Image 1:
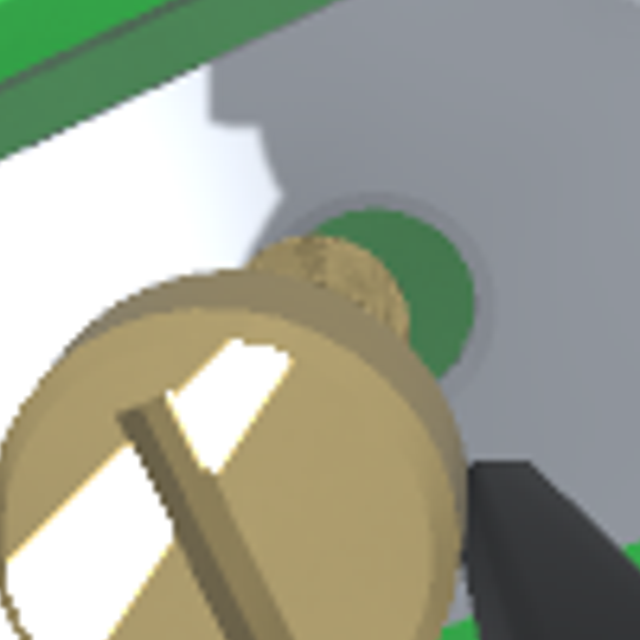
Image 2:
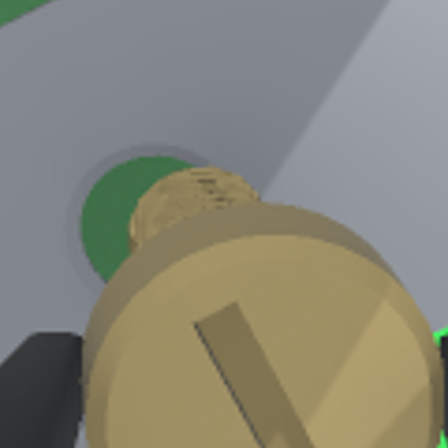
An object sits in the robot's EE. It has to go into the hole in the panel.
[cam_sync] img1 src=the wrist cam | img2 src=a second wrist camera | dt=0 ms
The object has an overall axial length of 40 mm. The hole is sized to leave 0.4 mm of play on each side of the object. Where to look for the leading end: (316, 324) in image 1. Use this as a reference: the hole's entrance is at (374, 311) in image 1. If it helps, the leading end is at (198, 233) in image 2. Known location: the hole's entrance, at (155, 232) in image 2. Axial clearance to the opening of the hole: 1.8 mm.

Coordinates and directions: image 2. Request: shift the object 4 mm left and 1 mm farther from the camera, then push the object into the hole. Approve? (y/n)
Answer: No. Tilt the object's rear end 8.2° left, pivoting on its leading end. Then make that move, and slide it straight in.
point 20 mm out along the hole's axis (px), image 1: (392, 406)
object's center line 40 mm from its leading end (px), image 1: (216, 548)
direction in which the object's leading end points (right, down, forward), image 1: [0.13, -0.26, 0.96]
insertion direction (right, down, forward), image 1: [-0.01, -0.26, 0.96]
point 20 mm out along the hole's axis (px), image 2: (140, 310)
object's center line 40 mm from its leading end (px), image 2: (270, 416)
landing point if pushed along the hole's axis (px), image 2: (199, 227)
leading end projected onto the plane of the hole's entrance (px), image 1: (315, 316)
